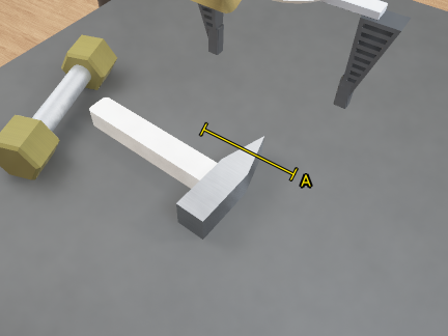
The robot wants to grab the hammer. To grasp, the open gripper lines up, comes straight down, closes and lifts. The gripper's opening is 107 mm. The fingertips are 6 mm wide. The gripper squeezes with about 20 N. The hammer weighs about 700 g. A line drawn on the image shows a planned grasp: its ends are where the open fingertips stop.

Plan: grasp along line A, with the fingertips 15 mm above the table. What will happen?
It swings in the fingers, since they grip too far from its center of mass.
